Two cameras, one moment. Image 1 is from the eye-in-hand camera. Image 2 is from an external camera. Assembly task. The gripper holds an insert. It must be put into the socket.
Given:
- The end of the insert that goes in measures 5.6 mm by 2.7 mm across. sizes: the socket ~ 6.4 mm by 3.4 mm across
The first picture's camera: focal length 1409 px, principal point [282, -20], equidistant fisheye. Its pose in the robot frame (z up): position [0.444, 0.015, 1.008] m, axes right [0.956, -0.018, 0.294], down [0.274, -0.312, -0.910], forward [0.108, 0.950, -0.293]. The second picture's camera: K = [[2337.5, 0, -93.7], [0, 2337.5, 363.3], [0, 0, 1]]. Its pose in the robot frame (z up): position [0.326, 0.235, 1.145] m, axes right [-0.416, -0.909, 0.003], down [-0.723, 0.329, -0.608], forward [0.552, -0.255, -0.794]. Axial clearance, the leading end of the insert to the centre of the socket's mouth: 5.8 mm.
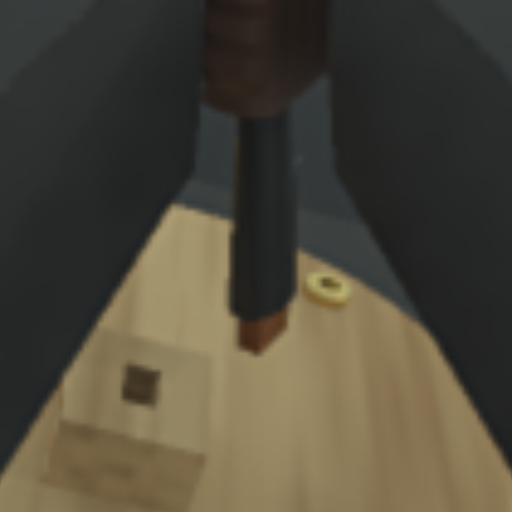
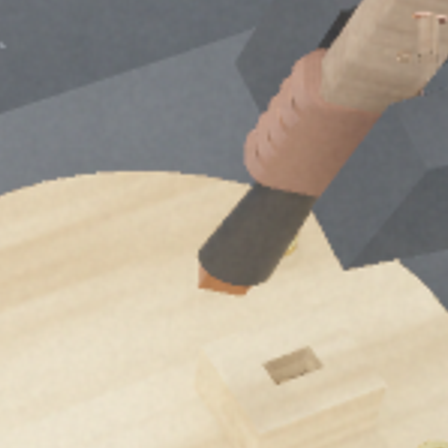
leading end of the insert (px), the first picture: [262, 337]
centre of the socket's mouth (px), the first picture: [140, 385]
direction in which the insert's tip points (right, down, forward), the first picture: [-0.02, 0.92, 0.40]
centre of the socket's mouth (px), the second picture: [292, 365]
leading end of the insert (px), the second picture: [220, 282]
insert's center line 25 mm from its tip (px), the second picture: [297, 177]
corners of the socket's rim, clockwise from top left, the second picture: [261, 363], [309, 345], [324, 367], [276, 385]
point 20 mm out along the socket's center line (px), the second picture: [317, 252]
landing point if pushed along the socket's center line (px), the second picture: [215, 314]
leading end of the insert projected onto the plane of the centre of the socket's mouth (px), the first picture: [245, 385]

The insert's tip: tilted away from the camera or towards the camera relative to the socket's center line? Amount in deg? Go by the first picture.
8 deg away

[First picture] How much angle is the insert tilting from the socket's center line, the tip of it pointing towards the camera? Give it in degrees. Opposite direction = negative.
-8

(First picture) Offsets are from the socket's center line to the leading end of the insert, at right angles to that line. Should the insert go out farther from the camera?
No

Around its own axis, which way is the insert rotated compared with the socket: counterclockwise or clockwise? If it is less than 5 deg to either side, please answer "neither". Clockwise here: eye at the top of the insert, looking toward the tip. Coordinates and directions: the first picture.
clockwise

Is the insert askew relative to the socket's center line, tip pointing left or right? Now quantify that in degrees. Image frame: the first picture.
15 deg right

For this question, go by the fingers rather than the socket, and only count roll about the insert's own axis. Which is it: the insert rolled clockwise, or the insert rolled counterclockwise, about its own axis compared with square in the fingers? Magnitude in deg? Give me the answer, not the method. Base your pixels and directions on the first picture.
30 deg clockwise

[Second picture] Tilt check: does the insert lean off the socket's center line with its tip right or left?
left

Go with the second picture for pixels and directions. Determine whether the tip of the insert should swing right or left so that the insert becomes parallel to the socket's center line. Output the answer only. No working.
right
